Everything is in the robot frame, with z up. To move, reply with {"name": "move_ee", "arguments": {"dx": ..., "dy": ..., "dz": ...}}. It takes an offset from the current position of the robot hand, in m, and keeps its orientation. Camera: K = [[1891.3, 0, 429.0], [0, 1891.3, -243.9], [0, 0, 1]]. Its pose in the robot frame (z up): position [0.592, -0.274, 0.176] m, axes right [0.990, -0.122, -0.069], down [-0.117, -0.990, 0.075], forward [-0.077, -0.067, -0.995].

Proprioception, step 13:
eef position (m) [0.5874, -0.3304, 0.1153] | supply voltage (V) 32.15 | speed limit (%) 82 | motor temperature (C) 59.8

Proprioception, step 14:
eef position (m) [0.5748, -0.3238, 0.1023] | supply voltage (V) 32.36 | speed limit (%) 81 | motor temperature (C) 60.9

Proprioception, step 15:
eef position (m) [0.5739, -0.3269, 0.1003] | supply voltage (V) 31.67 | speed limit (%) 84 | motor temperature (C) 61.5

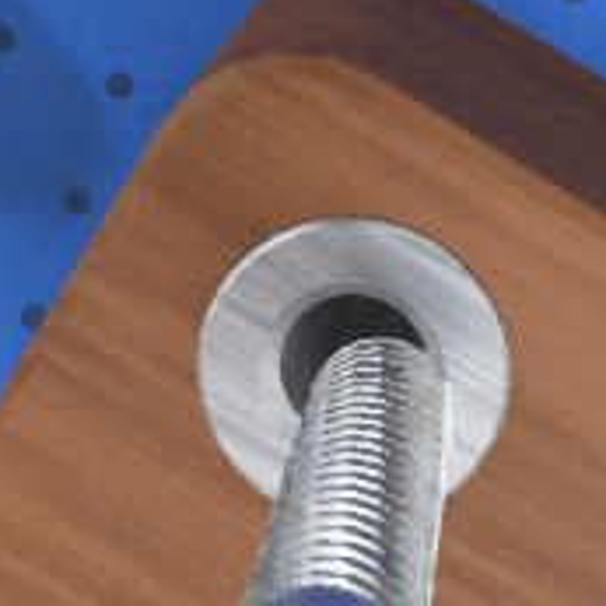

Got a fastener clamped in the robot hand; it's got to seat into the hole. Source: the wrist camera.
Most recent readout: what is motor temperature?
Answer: 61.5 C

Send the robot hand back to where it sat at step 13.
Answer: {"name": "move_ee", "arguments": {"dx": 0.0135, "dy": -0.0035, "dz": 0.0150}}

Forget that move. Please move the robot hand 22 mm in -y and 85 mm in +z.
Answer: {"name": "move_ee", "arguments": {"dx": 0.0000, "dy": -0.0220, "dz": 0.0850}}

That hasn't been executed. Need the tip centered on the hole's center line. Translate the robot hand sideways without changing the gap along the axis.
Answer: {"name": "move_ee", "arguments": {"dx": -0.0030, "dy": -0.0005, "dz": 0.0000}}
